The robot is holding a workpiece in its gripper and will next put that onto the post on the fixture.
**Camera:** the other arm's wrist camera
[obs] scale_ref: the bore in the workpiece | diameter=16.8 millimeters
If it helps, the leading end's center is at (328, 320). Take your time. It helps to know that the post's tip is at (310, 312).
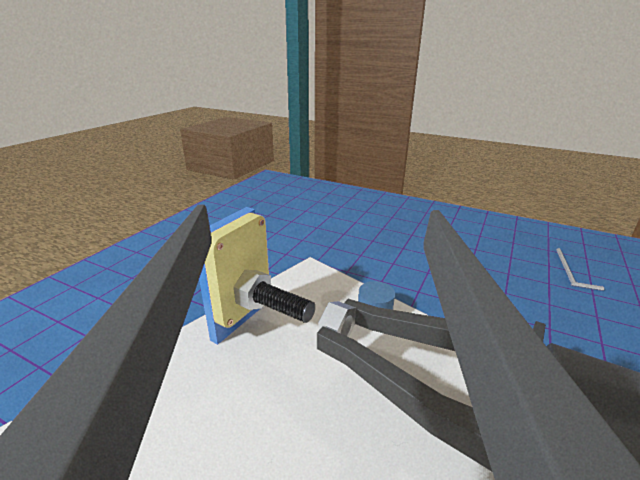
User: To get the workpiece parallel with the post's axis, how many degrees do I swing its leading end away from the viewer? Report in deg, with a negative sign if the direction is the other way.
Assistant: 0.6
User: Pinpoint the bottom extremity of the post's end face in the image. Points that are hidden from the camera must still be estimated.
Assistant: (305, 322)
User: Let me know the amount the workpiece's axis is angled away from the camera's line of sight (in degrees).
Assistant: 68.4
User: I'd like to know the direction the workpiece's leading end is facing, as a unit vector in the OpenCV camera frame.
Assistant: [-0.86, -0.26, 0.45]
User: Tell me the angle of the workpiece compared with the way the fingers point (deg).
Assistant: 0.8
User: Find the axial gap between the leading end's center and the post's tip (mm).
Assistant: 14.2
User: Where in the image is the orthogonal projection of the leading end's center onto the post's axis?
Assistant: (328, 320)
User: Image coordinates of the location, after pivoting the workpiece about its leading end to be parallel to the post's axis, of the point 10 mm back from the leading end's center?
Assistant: (341, 325)
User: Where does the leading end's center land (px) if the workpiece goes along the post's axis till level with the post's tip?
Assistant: (309, 312)
